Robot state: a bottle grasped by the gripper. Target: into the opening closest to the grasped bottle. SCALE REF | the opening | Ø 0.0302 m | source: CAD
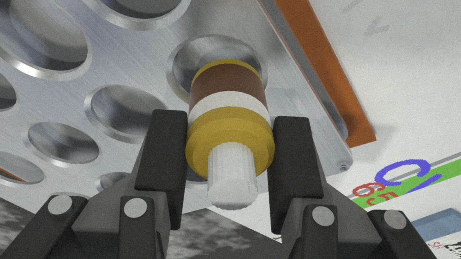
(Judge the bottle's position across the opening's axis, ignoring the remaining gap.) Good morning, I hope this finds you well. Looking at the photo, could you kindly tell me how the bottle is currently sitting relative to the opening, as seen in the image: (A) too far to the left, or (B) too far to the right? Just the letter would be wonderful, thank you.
B

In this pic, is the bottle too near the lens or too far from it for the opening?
Too far

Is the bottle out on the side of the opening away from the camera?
Yes

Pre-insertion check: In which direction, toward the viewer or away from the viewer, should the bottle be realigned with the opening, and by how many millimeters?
Toward the viewer, 1.9 mm

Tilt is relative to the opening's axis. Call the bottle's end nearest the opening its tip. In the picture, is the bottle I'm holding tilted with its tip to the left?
Yes

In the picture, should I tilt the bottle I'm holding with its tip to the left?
No

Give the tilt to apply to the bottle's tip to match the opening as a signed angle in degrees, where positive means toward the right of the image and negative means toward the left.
+5°

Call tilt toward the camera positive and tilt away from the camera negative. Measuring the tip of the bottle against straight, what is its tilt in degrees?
-10°

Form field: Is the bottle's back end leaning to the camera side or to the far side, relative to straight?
The back end leans 10° to the camera side.
